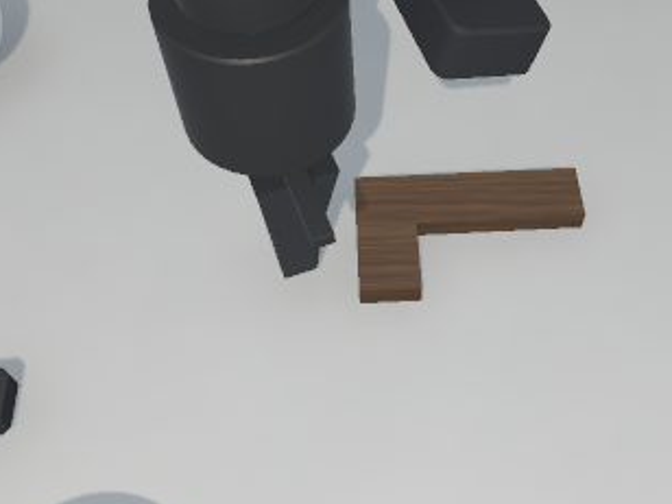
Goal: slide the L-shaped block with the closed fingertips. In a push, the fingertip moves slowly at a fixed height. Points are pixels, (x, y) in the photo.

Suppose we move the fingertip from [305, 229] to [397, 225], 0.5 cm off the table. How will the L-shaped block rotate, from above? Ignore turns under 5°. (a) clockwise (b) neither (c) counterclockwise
b
